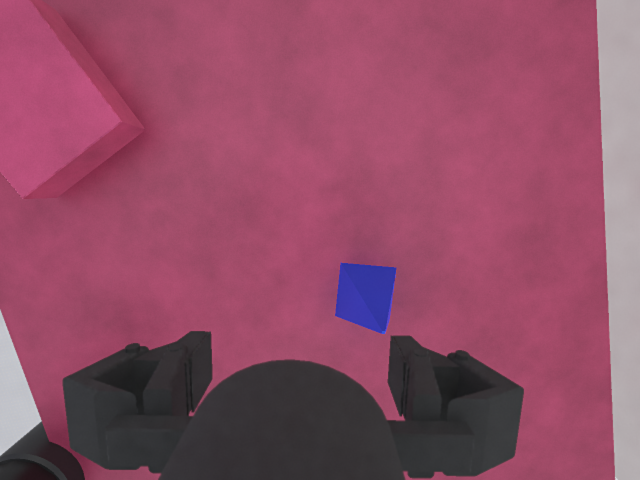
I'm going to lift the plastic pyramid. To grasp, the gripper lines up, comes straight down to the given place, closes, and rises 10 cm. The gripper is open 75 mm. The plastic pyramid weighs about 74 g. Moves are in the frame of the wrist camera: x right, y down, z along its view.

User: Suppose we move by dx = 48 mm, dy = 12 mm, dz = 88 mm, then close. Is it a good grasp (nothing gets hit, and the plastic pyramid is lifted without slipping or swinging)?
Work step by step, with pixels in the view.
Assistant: Open fingertips: [323, 325] and [429, 328]
Their height above the table: 77 mm
Way in: clear.
The fingers overlap it by 8 mm from their tips.
Width at the pads: 7 mm
Once gripped, the pads press on it about 15° from head-on.
Weight: about 74 g
Center of mass: [369, 300], 0 mm horizontally from the middle of where it's gripped
The pads can hold that.
Answer: Yes.

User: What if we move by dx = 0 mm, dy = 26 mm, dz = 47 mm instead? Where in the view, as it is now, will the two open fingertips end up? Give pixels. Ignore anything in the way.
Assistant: [239, 371] and [370, 374]

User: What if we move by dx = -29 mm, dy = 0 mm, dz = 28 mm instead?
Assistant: [175, 335] and [321, 338]
